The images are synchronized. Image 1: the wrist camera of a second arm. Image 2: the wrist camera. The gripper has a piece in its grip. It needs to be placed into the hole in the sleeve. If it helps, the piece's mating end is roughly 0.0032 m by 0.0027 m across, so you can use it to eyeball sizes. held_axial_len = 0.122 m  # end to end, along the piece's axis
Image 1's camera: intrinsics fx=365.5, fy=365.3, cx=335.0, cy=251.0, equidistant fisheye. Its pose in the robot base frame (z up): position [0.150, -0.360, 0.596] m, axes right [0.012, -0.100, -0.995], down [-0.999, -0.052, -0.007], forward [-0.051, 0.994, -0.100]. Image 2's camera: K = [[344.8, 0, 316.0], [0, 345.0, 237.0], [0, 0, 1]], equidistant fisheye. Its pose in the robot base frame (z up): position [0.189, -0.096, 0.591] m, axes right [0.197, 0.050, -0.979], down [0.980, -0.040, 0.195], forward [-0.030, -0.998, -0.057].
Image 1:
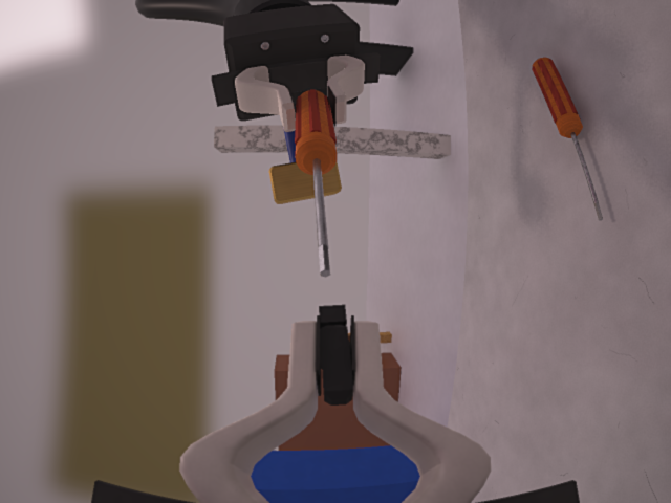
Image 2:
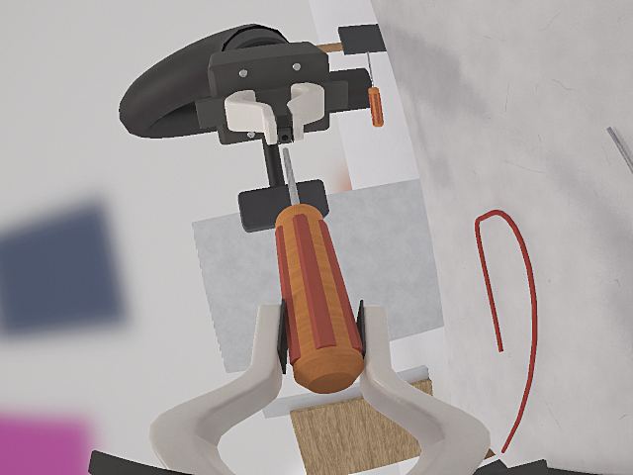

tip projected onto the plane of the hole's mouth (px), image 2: (283, 140)

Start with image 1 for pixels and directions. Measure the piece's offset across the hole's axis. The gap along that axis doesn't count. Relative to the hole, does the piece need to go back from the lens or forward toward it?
Back from the lens, 1 mm.

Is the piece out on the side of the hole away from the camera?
No
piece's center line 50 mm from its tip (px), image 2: (295, 205)
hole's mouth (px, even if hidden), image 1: (332, 313)
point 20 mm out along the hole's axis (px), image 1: (327, 254)

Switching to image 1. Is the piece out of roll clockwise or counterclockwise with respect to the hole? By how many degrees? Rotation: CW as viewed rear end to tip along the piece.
Unclear from this view: somewhere between 21.0 degrees clockwise and 16.0 degrees counterclockwise. A closer look or another angle would help.
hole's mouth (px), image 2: (285, 137)
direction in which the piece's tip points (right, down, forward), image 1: [0.08, 0.71, -0.70]

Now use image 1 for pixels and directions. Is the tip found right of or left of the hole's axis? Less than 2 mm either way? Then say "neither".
neither
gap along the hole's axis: 12 mm
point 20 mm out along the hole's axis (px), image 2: (288, 155)
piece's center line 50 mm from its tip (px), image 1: (317, 173)
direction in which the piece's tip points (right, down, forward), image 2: [-0.16, -0.63, 0.76]

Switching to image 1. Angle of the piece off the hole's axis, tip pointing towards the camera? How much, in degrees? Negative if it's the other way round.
2.3

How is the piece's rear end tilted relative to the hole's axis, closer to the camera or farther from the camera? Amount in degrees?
farther, 2.3 degrees
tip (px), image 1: (325, 274)

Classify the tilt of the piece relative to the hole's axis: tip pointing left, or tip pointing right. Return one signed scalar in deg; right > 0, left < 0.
0.6

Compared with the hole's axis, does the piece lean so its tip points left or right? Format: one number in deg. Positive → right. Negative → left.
0.6
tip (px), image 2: (285, 150)
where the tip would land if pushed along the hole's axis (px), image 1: (327, 310)

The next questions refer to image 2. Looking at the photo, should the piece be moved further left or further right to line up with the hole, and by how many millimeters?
Further right, 1 mm

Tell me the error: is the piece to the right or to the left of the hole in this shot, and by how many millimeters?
To the left, 1 millimeter
